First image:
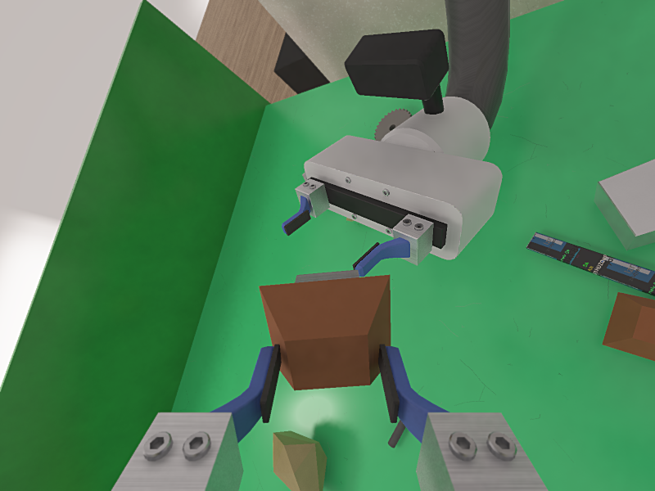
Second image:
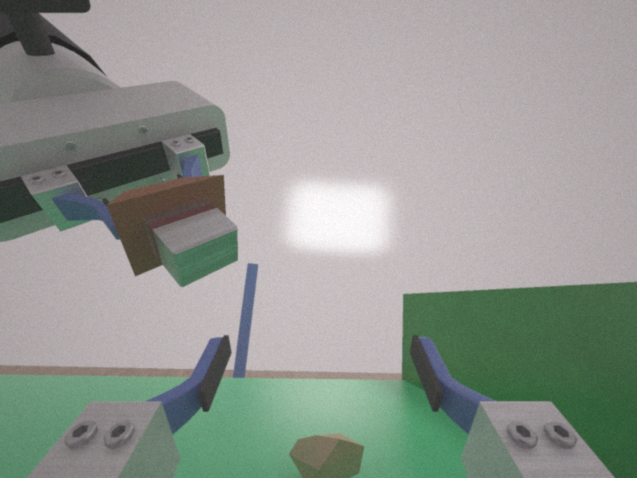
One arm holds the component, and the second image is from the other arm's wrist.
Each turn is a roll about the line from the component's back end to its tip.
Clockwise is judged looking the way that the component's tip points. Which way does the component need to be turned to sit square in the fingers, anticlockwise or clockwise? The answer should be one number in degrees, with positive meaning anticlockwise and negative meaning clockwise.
-6
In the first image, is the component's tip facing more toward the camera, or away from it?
Away
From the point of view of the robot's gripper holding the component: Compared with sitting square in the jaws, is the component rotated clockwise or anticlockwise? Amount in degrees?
Anticlockwise, 6°
